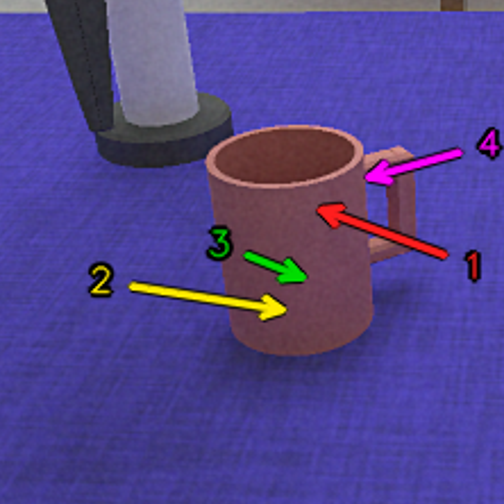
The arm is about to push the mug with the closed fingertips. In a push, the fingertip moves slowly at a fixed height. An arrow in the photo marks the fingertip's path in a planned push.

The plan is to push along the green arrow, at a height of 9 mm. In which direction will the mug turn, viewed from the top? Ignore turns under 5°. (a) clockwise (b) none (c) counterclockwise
a
